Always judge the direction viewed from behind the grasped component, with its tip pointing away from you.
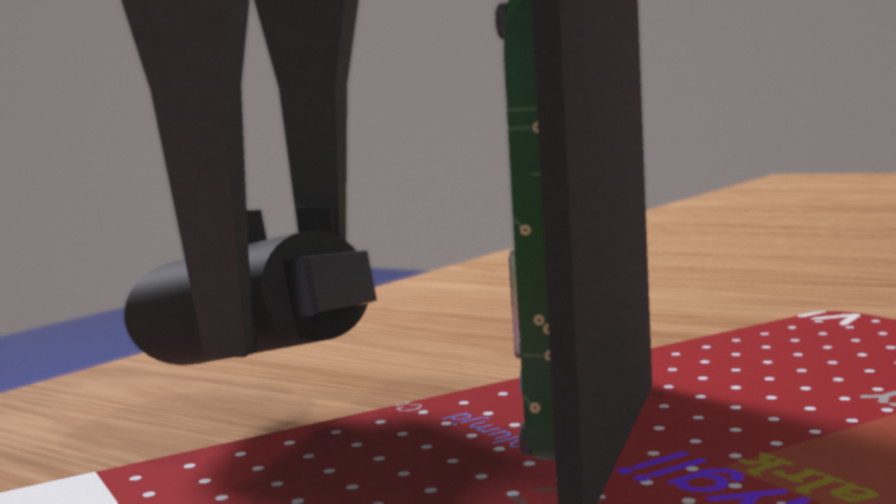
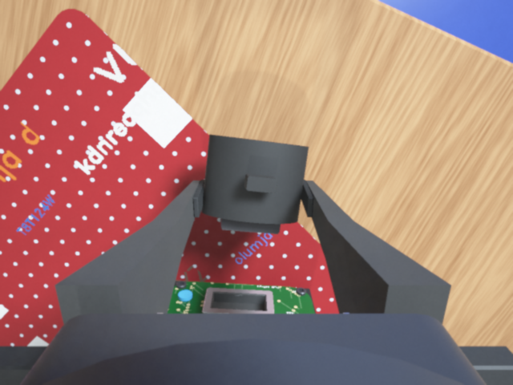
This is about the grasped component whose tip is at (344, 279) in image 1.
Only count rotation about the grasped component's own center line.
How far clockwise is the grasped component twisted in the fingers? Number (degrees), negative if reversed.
-8
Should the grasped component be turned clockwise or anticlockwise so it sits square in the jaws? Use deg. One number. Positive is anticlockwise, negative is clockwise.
-8
